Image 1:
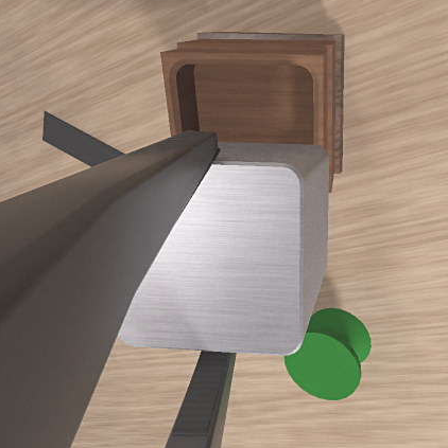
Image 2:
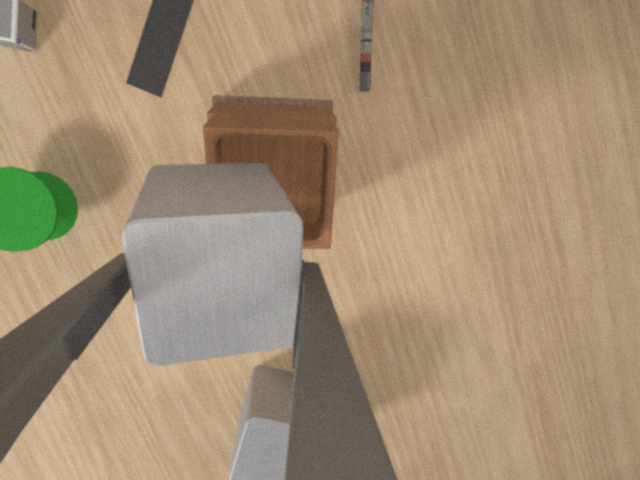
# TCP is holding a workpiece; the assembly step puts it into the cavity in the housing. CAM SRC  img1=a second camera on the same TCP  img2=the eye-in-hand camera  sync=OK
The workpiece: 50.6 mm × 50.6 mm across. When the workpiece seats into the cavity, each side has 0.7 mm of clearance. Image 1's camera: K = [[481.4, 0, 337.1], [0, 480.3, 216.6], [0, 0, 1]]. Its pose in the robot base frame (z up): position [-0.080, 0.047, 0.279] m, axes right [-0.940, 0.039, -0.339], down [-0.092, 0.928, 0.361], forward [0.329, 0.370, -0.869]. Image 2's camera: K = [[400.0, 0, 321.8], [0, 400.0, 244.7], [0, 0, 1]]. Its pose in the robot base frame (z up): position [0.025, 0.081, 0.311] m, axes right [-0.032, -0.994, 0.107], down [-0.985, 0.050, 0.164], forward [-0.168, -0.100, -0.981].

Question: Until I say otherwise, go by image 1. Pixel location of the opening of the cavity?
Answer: x=246, y=134
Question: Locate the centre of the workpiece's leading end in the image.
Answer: x=262, y=209
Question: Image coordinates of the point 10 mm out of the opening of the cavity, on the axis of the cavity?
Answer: x=241, y=140
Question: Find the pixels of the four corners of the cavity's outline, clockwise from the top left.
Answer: x=172, y=64, x=312, y=66, x=313, y=198, x=187, y=195
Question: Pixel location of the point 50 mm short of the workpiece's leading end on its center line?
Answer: x=221, y=245
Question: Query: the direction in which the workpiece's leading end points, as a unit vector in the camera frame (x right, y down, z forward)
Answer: [0.08, -0.22, 0.97]
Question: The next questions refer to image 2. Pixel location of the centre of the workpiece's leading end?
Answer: x=214, y=219
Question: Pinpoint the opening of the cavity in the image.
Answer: x=272, y=193
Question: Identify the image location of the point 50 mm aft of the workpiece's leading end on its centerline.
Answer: x=219, y=271
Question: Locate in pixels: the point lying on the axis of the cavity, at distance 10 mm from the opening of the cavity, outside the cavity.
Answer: x=272, y=201
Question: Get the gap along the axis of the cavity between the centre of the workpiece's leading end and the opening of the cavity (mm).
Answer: 14.0 mm
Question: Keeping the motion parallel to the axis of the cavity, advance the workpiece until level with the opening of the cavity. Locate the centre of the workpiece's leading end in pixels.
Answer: x=218, y=207
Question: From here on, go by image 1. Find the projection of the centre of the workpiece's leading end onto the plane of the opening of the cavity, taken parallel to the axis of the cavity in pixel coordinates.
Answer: x=268, y=196
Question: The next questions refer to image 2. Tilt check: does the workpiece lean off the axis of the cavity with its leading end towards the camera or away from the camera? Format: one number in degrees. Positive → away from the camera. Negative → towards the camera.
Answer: +5
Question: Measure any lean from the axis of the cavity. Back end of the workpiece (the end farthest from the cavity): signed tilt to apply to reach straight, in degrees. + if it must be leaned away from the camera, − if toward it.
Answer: 5°
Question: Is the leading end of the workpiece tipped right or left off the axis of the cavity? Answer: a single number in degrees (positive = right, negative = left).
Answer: -9
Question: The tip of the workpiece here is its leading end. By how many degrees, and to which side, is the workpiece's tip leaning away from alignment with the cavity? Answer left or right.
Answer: 9 degrees, left
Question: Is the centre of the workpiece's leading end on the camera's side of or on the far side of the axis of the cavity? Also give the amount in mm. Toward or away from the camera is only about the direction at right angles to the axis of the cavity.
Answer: Far side, 12.9 mm
